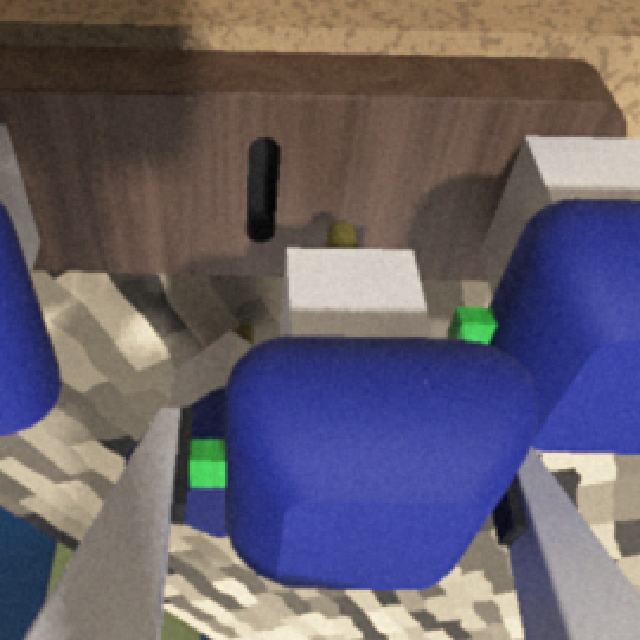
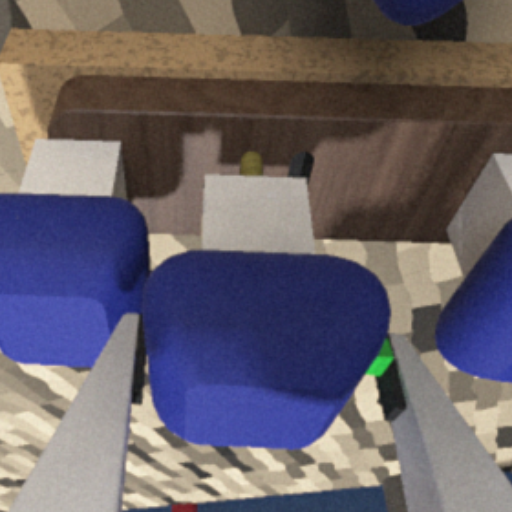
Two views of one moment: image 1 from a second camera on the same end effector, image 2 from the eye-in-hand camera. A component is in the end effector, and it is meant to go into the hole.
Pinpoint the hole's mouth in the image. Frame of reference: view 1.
[262, 194]
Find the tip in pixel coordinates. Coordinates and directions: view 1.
[334, 266]
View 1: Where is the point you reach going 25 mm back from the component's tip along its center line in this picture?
[344, 348]
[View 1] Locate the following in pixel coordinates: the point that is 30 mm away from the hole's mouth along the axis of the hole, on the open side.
[262, 286]
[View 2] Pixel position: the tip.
[247, 187]
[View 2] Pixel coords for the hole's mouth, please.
[295, 188]
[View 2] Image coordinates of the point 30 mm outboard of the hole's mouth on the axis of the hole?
[305, 261]
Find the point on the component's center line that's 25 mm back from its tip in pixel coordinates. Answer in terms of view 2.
[249, 255]
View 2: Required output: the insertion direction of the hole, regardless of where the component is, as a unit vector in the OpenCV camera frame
[0.04, -0.83, 0.56]
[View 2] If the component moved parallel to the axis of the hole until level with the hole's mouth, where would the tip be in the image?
[245, 160]
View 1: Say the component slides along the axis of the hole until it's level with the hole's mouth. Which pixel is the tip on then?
[331, 232]
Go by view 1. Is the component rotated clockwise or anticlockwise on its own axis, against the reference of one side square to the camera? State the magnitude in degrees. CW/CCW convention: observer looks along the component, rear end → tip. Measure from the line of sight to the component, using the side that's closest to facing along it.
12.7 degrees clockwise
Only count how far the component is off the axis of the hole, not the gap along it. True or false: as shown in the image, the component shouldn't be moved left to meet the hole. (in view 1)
False
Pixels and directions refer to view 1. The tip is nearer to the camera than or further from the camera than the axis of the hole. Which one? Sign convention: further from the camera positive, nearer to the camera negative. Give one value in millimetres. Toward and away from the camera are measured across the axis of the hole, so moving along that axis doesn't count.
12.0
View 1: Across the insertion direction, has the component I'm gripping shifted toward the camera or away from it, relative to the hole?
It has shifted away from the camera.
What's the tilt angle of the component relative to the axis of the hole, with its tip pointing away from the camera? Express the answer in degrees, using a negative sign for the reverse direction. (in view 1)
1.1
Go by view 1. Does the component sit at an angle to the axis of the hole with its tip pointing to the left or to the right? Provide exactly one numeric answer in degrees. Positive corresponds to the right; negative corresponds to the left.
-0.8
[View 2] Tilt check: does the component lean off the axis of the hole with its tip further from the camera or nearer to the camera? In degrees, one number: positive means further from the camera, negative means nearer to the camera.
-1.0
